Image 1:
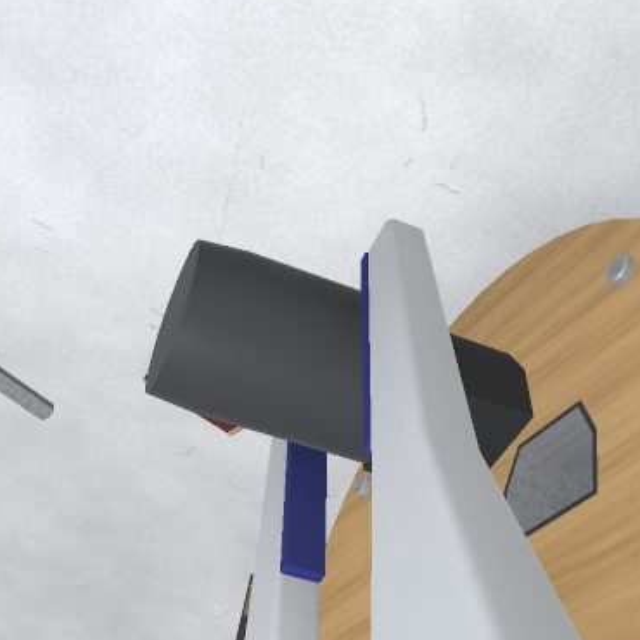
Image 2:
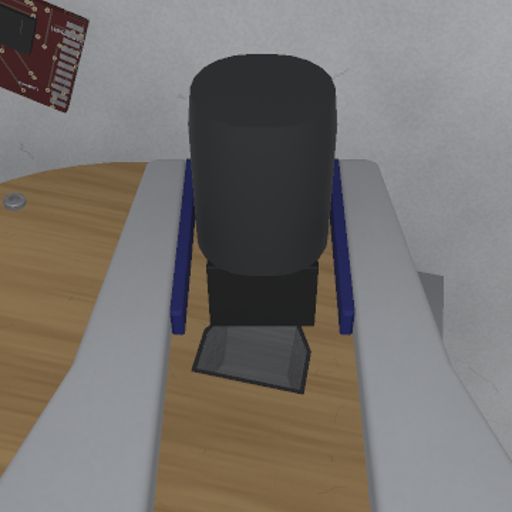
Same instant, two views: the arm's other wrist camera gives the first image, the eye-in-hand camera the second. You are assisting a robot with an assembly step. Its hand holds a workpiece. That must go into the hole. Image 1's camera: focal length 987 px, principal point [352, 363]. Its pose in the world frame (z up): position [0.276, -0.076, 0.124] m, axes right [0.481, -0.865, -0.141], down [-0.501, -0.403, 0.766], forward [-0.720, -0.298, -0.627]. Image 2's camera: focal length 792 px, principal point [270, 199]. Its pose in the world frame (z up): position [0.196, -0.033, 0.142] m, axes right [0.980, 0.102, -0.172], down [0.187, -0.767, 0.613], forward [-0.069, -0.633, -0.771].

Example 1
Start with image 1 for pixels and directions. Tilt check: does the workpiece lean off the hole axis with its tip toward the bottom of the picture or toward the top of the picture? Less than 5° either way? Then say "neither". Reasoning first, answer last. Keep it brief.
Tip at [492, 420]
30 mm back along its center line: [280, 352]
If it were straight, that would be at [291, 326]
The difference has a component of 27.7 px toward the bottom of the picture
At about 8.14 px/mm, that's 27.7 / 8.14 = 3.4 mm
Its rear end leans asin(3.4 / 30) = 7° that way, so its tip points toward the top of the picture
So: Up
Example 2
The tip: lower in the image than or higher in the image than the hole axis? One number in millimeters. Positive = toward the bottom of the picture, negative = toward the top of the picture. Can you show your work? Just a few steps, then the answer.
Tip at [492, 420], hole at [547, 472]
Gap along the axis ≈ 8.7 mm
Pushed straight in, it lands at [546, 445]
Its miss has a component of 23.2 px toward the top of the picture
Scale that way ≈ 7.53 px/mm
Offset = 23.2 / 7.53 = 3.1 mm
So: -3.1
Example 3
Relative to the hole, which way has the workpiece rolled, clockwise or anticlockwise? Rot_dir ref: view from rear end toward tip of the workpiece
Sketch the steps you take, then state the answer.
Across its tip, its midline runs from [460, 461] to [527, 377]
Matched to the hole, that would run from [460, 451] to [528, 386]
So it's rolled about 10° anticlockwise
So: Anticlockwise
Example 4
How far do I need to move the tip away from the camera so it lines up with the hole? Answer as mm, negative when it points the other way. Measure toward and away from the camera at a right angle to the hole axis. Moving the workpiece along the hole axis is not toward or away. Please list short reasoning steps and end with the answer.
Image 1: tip at [492, 420], hole at [547, 472]
Image 2: tip at [262, 295], hole at [255, 347]
Let g be the gap along the axis, d the offset away from image 1's camera, and s the offset downward in image 1
s ≈ -3.1 mm
In image 1 it looks 9.1 mm out along the axis: 0.87 g + 0.5 d + 0.01 s = 9.1
In image 2 it looks -0.1 mm across the axis (right is positive): -0.7 d - 0.71 s = -0.1
Solving: g = 8.6 mm, d = 3.3 mm
So: -3.3
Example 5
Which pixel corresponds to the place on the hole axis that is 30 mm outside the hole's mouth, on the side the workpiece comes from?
[349, 381]
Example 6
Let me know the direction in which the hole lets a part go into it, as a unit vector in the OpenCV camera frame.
[0.87, 0.40, 0.30]
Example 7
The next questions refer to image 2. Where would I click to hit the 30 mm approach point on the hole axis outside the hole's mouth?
[273, 220]
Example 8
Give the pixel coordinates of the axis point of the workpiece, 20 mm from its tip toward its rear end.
[262, 213]
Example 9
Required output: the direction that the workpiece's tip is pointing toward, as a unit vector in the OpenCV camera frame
[-0.01, 0.73, 0.68]
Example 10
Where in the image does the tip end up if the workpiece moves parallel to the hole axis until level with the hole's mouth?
[257, 328]
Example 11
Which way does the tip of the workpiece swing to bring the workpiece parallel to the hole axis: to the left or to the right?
Left
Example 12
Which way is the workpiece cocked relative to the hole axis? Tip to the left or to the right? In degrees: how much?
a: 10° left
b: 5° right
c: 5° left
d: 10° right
b
